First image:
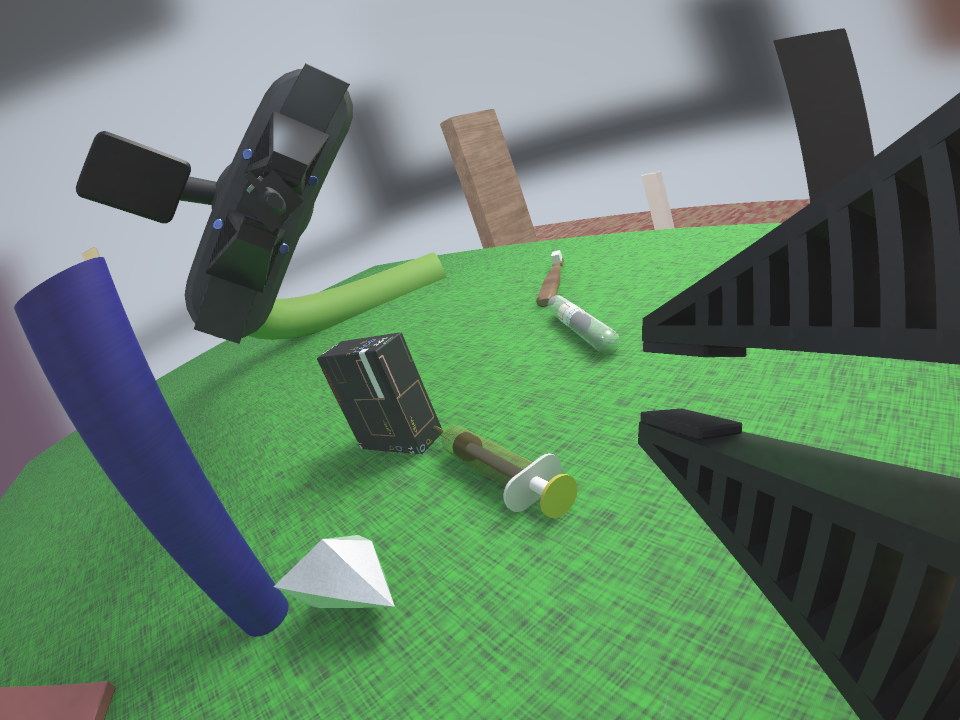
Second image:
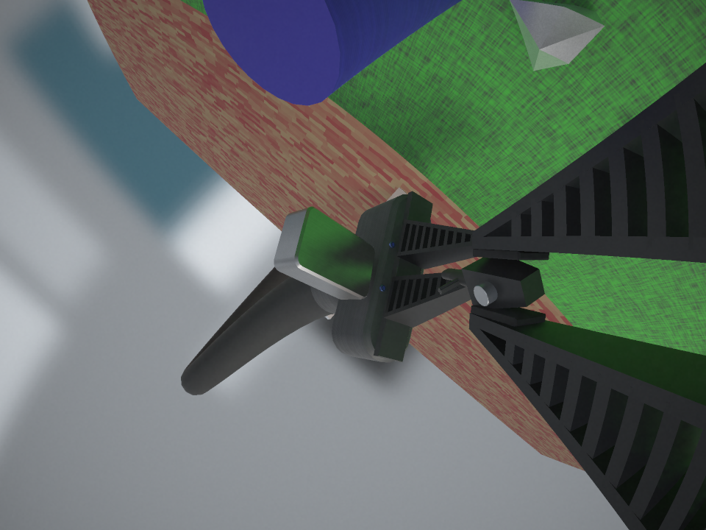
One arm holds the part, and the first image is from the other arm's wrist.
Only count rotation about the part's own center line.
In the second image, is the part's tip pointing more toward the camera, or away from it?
Away
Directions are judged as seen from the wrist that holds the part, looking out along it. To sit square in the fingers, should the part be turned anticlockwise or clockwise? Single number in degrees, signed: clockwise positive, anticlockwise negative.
+23
